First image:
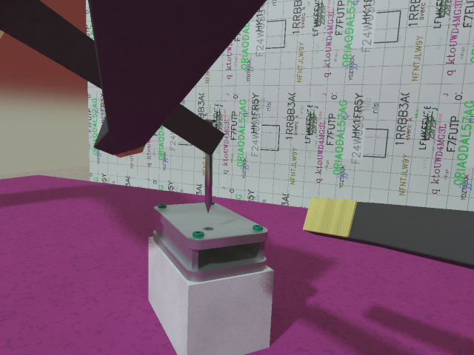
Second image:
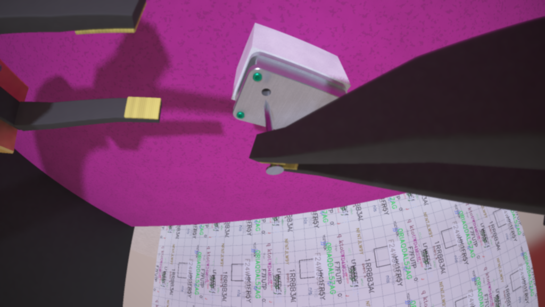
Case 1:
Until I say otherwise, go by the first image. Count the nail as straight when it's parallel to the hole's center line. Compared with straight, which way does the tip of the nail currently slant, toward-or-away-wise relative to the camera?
Toward the camera
